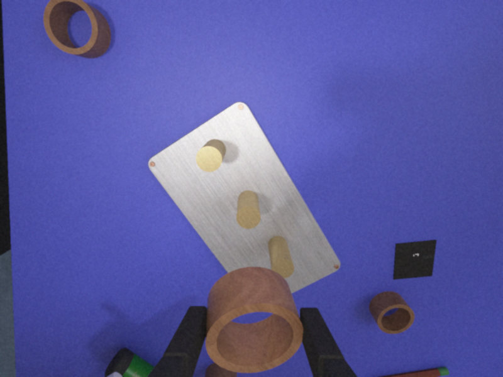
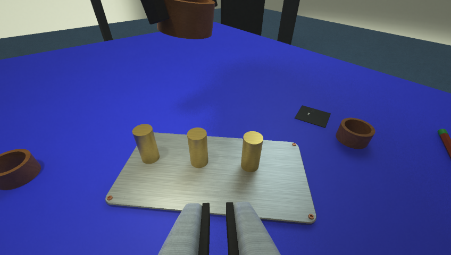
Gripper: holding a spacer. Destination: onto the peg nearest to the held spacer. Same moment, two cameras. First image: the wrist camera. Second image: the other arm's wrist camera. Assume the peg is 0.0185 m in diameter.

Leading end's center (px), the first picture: (249, 299)
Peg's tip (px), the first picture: (248, 217)
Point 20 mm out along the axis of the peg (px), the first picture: (248, 229)
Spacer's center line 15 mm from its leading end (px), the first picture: (253, 330)
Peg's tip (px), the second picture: (196, 133)
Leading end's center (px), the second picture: (185, 31)
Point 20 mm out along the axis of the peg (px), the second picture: (195, 116)
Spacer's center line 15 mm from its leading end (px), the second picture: (185, 5)
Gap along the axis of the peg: 89.9 mm
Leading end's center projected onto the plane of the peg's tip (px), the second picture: (195, 132)
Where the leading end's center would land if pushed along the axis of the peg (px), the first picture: (248, 215)

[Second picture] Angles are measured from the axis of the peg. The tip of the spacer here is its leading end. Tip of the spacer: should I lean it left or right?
Right.
